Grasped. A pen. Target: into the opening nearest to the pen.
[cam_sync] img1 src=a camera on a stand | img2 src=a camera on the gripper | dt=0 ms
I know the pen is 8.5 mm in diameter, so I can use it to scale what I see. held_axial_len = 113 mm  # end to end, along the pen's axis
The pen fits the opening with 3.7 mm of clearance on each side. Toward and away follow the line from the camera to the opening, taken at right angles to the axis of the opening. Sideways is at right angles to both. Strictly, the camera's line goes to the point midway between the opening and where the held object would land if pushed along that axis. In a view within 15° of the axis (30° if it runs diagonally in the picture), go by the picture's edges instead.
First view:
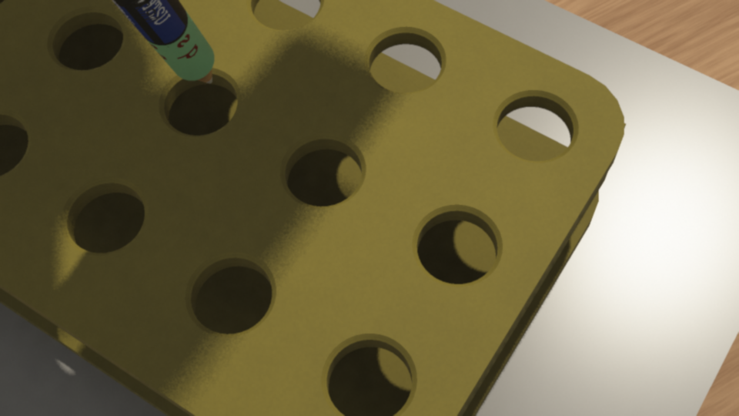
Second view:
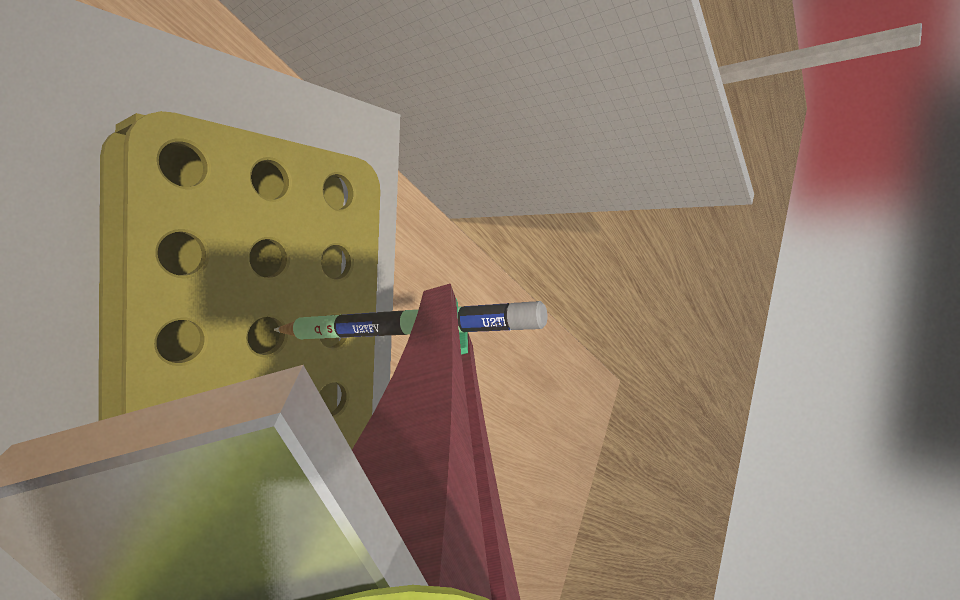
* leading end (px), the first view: [209, 81]
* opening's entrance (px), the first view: [199, 101]
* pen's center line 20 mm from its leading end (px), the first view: [185, 49]
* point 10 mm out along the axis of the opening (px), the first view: [190, 75]
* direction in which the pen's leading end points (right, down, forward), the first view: [0.07, 0.17, 0.98]
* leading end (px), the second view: [274, 329]
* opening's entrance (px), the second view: [267, 336]
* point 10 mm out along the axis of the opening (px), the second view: [279, 339]
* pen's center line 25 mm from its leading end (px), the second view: [321, 327]
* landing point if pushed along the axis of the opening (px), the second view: [264, 327]
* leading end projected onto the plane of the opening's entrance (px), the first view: [217, 103]
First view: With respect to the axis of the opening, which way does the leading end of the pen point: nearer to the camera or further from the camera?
further
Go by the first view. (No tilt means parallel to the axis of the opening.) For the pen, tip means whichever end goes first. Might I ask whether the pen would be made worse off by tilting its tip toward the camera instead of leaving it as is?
No
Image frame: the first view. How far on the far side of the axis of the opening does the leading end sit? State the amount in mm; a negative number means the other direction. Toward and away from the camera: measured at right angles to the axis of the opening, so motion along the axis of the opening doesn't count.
-2.0
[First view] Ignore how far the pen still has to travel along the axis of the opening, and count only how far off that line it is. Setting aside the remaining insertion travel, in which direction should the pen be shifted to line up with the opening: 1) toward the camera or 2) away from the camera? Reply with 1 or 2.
2
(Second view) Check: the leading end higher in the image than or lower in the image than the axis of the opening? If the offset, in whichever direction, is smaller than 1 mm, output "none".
higher
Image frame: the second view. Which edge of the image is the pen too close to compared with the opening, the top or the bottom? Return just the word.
top
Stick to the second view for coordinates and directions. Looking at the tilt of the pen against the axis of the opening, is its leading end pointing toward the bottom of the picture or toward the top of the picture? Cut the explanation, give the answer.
down
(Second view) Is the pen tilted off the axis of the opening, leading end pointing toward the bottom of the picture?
yes
